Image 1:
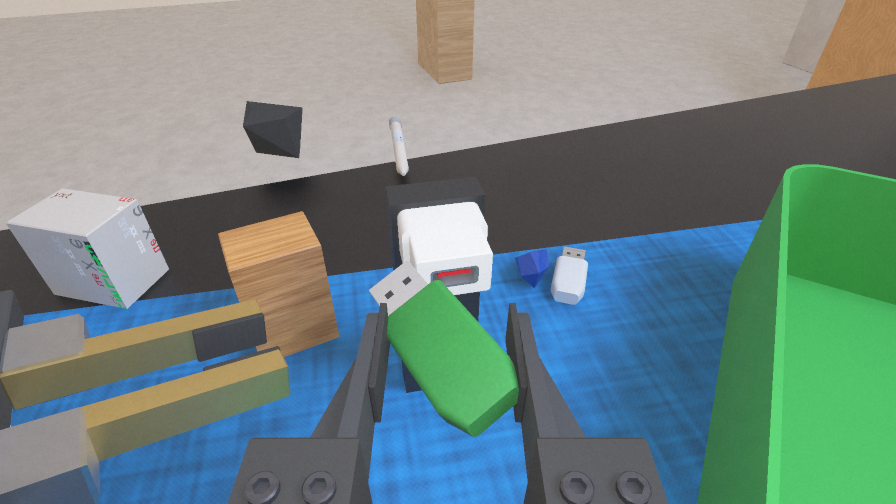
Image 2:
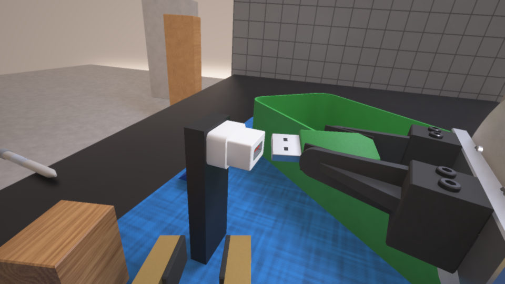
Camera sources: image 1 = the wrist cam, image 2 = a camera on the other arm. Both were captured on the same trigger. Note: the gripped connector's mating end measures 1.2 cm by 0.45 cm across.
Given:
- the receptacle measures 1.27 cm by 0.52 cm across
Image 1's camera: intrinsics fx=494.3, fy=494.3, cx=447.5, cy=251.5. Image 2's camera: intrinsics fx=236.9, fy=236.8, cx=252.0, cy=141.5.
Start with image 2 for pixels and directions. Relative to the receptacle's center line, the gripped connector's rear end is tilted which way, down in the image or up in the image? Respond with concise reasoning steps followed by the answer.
Tip at (271, 146)
30 mm back along its center line: (341, 151)
If it were straight, that would be at (344, 162)
The difference has a component of 11.3 px up in the image
At about 2.42 px/mm, that's 11.3 / 2.42 = 4.7 mm
Its rear end leans asin(4.7 / 30) = 9° that way, so its tip points down in the image
Answer: Up
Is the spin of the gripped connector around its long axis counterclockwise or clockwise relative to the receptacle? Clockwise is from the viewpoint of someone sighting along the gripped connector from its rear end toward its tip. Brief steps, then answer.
Across its tip, its midline runs from (271, 136) to (272, 157)
Matched to the receptacle, that would run from (271, 141) to (272, 153)
So it's rolled about 24° counterclockwise
Answer: Counterclockwise
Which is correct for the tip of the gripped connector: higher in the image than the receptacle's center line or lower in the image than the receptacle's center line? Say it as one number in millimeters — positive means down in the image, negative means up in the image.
-3.1
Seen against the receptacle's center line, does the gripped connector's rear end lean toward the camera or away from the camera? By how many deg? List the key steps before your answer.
If it were straight, the gripped connector would be seen about 78° from end-on
It's seen about 95° from end-on
Its rear end leans 95 - 78 = 17° away from the camera, so its tip points toward the camera
Answer: Away, 17°
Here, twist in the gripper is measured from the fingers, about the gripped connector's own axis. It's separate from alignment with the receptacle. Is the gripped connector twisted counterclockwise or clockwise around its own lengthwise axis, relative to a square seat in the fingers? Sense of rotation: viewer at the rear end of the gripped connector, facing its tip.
Counterclockwise
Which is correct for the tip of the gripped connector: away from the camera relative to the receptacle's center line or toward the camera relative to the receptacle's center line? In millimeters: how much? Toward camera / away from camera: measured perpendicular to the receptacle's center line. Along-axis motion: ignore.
Toward, 22.4 mm
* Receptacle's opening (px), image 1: (454, 277)
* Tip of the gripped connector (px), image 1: (391, 279)
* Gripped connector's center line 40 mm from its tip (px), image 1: (483, 396)
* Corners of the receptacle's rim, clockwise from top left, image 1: (432, 273), (476, 267), (475, 281), (433, 287)
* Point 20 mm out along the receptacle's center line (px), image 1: (471, 327)
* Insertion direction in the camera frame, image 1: [-0.21, -0.61, 0.77]
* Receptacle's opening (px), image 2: (258, 150)
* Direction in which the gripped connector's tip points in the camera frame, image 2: [-1.00, -0.06, -0.01]
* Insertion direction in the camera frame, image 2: [-0.94, -0.20, 0.29]
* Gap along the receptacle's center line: 11.7 mm
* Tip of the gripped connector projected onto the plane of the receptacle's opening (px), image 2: (246, 141)
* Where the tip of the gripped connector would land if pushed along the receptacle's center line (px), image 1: (386, 250)
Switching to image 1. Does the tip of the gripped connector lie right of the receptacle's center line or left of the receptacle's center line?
Left
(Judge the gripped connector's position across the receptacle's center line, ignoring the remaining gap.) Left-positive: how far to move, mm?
-16.3 mm
